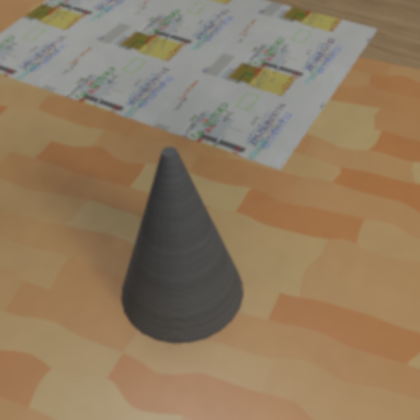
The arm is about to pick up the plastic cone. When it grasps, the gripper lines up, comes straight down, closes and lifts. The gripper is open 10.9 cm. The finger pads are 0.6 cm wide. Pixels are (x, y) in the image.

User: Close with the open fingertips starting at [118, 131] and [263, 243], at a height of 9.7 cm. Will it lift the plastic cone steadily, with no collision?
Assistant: Yes
